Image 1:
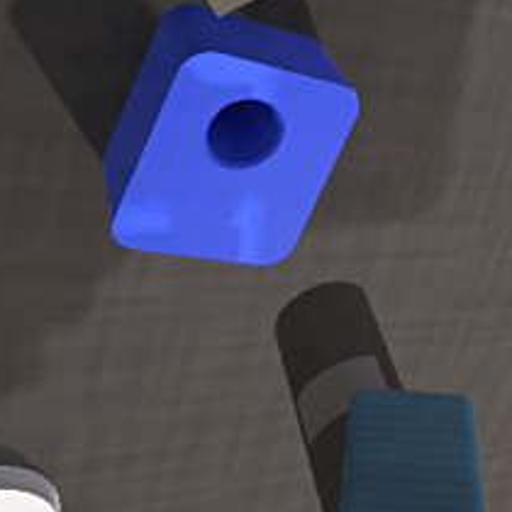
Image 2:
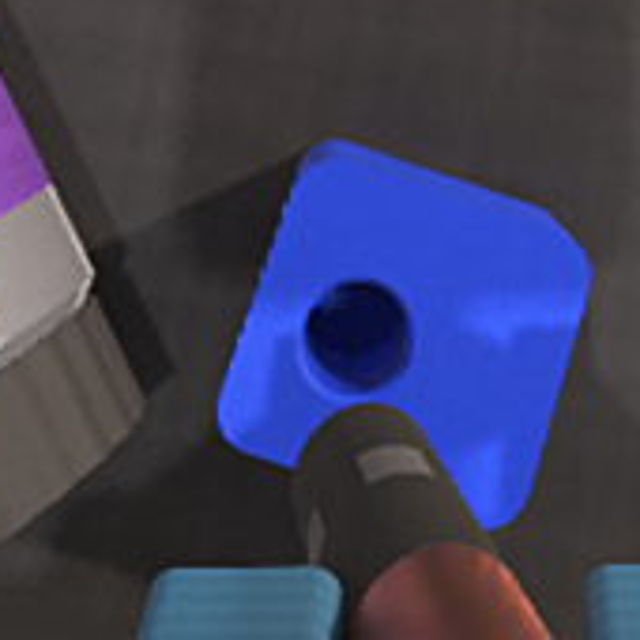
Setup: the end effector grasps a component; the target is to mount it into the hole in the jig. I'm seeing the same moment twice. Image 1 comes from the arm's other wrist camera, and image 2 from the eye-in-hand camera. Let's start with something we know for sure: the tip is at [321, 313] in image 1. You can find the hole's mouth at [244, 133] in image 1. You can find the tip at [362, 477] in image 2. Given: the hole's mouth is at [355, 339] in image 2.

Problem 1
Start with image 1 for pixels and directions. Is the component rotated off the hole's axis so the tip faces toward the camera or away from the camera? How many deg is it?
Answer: 8 deg toward

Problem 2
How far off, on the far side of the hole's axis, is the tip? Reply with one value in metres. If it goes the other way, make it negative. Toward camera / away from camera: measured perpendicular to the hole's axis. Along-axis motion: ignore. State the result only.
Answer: 0.0000
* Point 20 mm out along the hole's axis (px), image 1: [279, 214]
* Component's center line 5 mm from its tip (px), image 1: [334, 353]
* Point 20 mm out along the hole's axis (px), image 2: [358, 401]
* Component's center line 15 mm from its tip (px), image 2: [403, 568]
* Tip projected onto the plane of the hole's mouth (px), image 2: [355, 339]
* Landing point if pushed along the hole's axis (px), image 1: [244, 133]

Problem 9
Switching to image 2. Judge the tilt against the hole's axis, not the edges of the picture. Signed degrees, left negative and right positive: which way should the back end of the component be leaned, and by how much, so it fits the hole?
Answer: -8°

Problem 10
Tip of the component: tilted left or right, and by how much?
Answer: Left by 8°
